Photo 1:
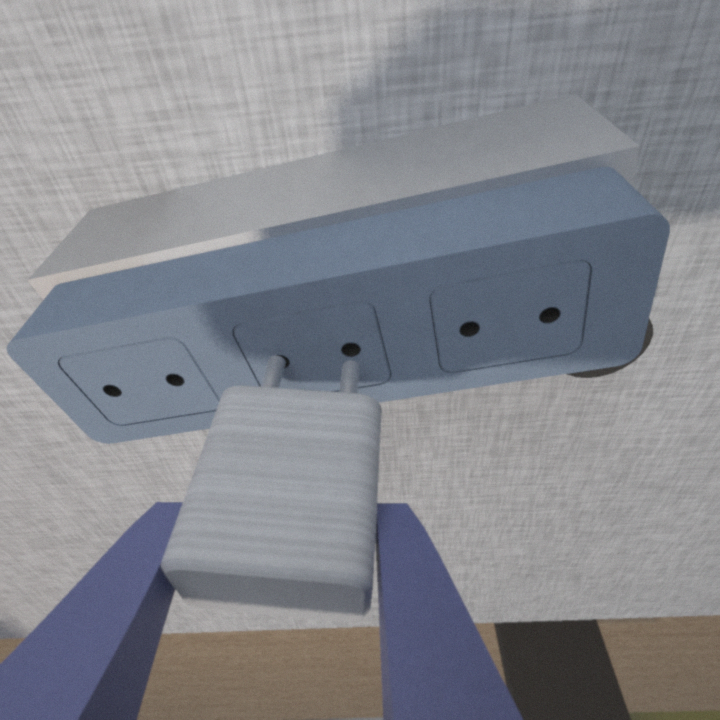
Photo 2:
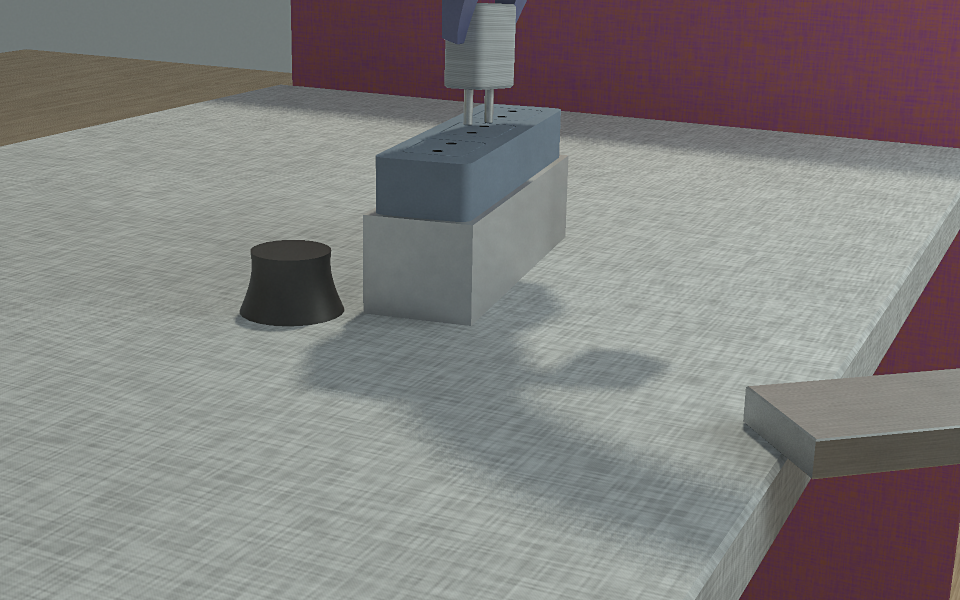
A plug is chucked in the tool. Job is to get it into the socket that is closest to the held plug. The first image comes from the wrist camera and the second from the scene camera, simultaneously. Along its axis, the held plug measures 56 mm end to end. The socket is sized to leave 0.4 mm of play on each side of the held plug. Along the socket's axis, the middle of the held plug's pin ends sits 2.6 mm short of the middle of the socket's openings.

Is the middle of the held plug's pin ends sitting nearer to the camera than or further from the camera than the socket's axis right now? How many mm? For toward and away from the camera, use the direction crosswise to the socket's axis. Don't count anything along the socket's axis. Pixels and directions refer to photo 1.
0.0 mm
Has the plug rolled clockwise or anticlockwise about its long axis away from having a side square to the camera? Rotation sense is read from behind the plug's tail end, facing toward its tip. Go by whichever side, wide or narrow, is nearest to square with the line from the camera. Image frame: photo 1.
Anticlockwise
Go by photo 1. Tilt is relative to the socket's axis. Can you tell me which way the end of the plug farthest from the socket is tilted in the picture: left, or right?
Left
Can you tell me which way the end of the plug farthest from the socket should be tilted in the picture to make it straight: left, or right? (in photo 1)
Right
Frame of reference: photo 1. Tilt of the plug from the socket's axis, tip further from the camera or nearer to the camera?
Nearer
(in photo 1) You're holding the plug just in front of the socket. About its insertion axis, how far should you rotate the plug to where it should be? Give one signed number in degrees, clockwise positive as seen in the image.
-13.7°
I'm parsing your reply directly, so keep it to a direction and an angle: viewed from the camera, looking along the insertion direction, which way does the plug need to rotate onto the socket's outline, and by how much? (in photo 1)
counterclockwise 13.7°
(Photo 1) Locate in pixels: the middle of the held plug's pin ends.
(314, 362)
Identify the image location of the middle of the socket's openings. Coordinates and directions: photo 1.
(315, 355)
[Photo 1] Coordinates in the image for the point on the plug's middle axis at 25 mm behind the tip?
(298, 444)
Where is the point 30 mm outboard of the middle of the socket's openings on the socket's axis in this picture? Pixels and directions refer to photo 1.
(307, 451)
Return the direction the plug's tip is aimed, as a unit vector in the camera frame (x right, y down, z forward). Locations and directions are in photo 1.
[0.08, -0.71, 0.70]
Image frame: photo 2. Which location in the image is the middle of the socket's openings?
(478, 129)
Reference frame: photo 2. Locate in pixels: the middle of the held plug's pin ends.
(478, 124)
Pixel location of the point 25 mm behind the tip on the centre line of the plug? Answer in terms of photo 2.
(479, 71)
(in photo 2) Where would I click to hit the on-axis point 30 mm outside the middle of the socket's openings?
(479, 66)
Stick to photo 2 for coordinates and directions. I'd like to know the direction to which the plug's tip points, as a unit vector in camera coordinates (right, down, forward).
[-0.03, 0.98, 0.21]
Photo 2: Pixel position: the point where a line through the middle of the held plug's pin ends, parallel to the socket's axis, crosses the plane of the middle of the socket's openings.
(478, 129)
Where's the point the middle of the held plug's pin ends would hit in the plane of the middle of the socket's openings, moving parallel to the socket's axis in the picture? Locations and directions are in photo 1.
(314, 355)
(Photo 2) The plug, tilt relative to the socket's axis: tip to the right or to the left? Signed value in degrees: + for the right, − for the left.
-0.6
